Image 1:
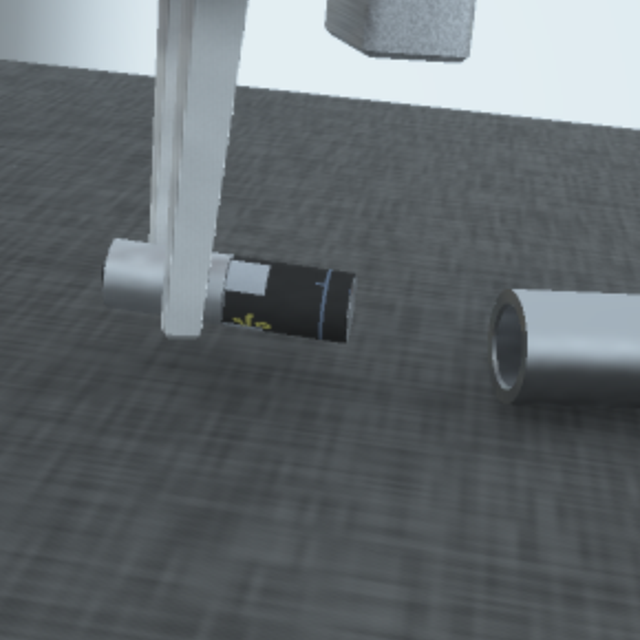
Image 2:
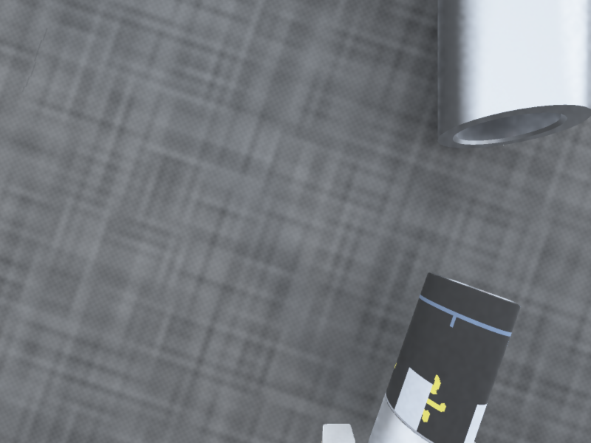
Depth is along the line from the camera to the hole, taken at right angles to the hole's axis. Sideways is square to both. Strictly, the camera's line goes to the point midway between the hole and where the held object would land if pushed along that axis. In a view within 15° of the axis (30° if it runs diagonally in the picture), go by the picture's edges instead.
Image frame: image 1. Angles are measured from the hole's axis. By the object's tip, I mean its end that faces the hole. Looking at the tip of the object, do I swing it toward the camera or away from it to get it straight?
Away

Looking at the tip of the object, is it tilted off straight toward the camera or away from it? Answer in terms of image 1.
Toward

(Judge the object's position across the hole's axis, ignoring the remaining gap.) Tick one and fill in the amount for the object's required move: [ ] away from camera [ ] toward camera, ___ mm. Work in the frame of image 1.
Toward camera, 7.6 mm

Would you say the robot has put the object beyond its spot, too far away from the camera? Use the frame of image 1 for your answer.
Yes

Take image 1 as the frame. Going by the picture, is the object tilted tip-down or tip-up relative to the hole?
tip-down

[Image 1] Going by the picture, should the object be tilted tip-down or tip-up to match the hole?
tip-up

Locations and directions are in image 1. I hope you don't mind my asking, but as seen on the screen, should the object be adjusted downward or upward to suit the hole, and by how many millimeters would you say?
Downward, 6.2 mm
